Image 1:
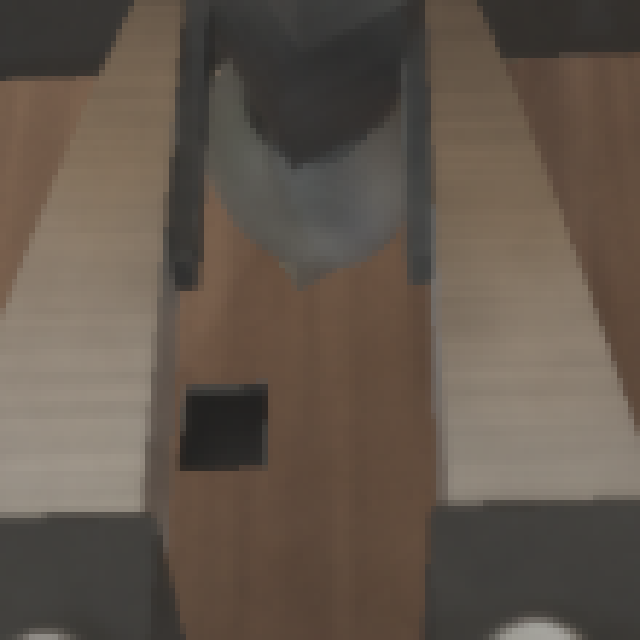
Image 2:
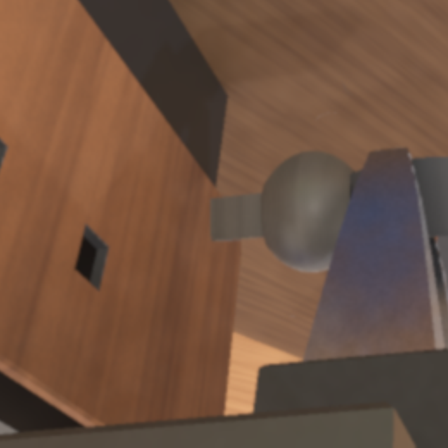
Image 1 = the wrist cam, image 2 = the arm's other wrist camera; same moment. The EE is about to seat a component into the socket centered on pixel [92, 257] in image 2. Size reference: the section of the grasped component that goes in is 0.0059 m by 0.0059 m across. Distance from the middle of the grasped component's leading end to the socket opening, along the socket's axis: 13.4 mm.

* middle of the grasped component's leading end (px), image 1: (314, 240)
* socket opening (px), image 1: (223, 426)
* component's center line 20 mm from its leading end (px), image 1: (307, 100)
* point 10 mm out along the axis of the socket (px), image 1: (210, 364)
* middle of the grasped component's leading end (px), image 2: (218, 220)
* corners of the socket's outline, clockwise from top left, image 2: (85, 224), (108, 247), (99, 290), (74, 268)
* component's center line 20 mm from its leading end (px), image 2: (353, 206)
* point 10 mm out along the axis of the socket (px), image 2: (164, 244)
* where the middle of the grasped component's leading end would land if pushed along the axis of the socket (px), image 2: (129, 236)
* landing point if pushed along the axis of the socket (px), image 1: (325, 328)

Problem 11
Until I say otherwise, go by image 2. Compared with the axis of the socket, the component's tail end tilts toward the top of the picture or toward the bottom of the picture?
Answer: down

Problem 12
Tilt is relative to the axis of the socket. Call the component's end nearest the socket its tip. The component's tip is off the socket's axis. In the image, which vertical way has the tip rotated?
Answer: Up

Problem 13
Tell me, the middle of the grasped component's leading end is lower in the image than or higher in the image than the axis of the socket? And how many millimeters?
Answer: higher, 2.0 mm

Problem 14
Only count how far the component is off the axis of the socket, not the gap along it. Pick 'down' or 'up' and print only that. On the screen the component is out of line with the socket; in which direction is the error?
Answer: up

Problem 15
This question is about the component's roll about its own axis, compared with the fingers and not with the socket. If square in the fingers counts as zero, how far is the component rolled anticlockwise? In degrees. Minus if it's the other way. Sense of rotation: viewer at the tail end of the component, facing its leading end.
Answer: 28

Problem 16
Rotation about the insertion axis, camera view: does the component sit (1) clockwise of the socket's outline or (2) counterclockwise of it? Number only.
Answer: 2

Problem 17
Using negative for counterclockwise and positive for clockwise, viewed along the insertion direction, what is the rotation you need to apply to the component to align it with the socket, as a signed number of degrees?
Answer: +28°

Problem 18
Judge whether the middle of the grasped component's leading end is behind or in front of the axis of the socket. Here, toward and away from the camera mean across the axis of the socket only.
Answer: behind

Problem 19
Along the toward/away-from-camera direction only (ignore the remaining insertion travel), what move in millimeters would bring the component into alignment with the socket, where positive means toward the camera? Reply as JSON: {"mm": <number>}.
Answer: {"mm": 10.4}

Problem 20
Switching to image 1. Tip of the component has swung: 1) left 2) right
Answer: 1

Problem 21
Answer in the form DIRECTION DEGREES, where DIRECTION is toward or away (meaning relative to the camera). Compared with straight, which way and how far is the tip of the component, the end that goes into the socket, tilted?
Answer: away 4

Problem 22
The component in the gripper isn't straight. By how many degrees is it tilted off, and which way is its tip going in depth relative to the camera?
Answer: 4°, tip away from the camera

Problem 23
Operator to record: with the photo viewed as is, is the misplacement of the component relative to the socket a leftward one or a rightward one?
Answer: Rightward

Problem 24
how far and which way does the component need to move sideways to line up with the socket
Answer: 8.9 mm left
